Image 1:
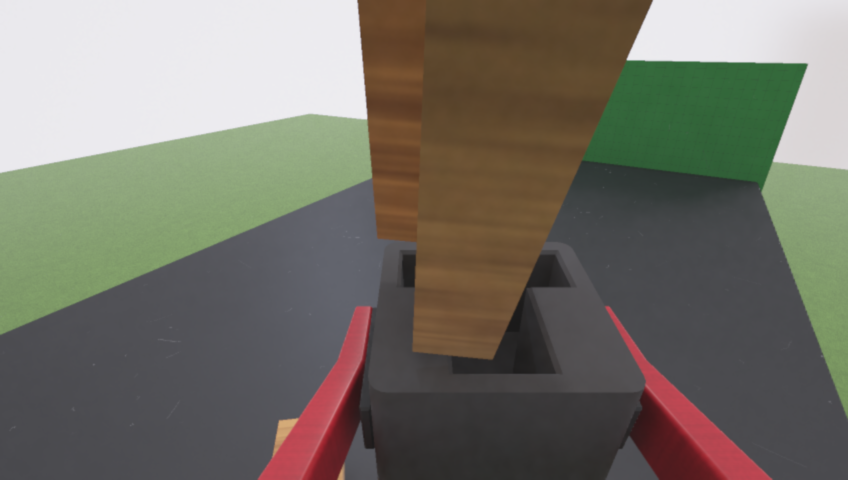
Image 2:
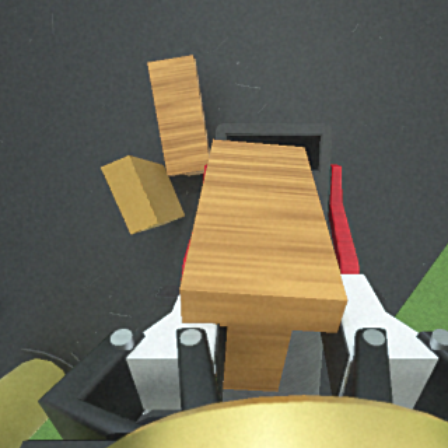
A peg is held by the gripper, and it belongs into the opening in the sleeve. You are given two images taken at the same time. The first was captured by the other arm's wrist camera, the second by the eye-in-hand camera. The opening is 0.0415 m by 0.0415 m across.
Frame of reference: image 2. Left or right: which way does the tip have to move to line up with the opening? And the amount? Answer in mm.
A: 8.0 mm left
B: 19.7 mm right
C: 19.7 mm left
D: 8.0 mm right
D
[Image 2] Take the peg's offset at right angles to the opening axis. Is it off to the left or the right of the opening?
left
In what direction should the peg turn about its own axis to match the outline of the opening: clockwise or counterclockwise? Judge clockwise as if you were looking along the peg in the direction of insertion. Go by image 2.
counterclockwise
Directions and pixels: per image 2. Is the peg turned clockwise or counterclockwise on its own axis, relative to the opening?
clockwise
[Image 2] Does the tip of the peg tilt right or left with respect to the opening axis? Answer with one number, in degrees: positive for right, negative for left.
-1.5
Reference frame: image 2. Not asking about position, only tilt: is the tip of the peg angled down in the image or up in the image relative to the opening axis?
up
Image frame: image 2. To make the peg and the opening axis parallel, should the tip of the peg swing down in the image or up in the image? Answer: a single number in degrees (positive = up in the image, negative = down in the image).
-21.8
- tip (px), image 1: [456, 274]
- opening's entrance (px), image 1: [489, 300]
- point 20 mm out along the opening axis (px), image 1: [498, 224]
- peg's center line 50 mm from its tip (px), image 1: [495, 60]
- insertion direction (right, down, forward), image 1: [0.00, 0.84, 0.54]
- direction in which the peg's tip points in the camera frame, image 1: [-0.03, 0.58, 0.81]
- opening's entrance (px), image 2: [272, 183]
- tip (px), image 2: [254, 185]
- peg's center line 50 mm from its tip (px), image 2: [255, 254]
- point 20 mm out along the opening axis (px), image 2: [273, 187]
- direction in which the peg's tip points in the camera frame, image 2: [0.00, -0.63, 0.78]
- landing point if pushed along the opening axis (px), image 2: [255, 183]
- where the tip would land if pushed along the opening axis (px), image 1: [454, 301]
